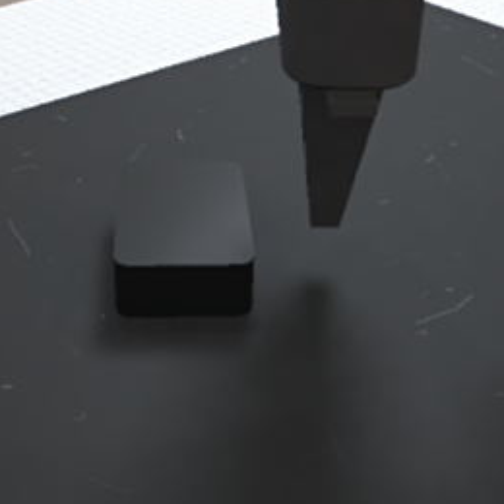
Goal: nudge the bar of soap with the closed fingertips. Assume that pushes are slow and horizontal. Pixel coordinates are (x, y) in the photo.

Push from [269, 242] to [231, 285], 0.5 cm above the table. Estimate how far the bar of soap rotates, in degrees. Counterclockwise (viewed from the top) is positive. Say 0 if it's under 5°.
-17
